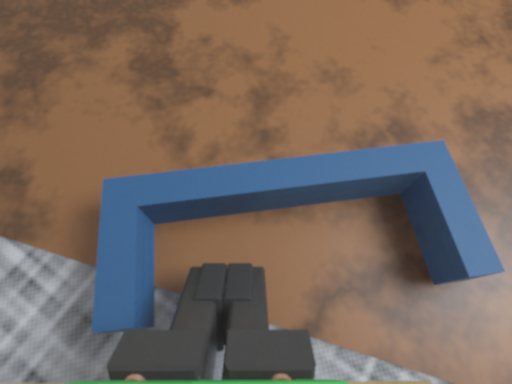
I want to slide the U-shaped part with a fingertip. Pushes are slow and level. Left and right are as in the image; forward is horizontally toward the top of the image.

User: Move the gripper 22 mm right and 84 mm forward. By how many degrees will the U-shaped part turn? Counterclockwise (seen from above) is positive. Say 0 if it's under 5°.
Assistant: -28

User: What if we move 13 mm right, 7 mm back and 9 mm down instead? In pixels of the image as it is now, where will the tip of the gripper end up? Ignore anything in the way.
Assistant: [257, 306]
